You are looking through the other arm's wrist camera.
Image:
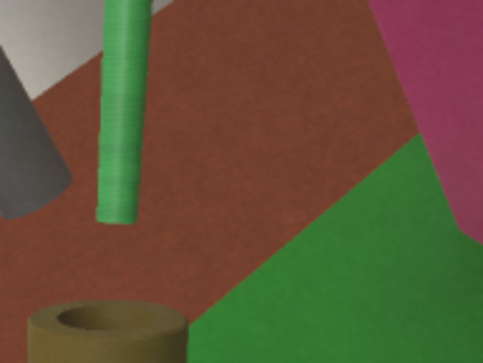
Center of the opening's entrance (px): (107, 317)
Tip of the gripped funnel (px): (117, 221)
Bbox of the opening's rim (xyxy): [56, 305, 159, 330]
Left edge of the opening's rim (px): (56, 317)
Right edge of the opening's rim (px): (159, 317)
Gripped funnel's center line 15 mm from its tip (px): (123, 102)
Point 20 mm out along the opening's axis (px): (107, 155)
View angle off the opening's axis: 76°
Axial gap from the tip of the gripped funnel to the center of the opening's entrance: 10.7 mm
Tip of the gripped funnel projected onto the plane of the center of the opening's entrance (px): (117, 302)
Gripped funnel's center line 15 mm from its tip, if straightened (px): (117, 102)
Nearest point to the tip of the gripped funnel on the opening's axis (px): (107, 232)

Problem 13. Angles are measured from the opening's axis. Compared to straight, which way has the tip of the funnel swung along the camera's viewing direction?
Toward the camera

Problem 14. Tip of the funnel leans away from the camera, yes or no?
No

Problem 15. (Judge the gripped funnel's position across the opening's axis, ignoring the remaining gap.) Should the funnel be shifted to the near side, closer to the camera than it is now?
Yes

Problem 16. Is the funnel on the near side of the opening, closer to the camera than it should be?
No

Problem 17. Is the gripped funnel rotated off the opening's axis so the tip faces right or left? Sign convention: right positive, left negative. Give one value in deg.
-3

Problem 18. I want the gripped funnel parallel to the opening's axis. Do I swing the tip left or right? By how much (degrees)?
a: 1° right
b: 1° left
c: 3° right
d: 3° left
c

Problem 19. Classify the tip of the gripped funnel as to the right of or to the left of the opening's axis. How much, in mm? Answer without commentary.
1.2 mm right
